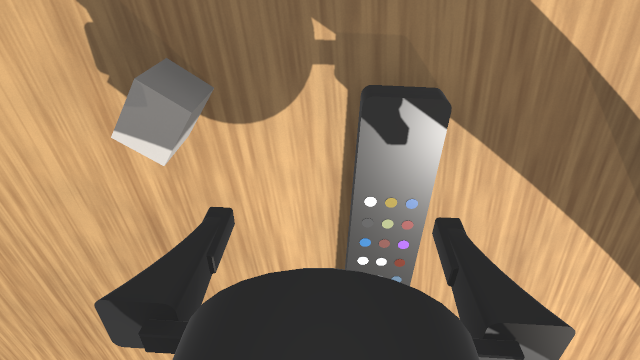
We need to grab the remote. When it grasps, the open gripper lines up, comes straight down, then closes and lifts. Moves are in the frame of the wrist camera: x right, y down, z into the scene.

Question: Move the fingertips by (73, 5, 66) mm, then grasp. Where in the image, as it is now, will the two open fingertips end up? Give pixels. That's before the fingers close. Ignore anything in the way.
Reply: (373, 213) and (517, 220)

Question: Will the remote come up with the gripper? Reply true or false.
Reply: false

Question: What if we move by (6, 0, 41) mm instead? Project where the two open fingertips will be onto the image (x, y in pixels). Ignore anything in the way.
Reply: (261, 209) and (421, 216)
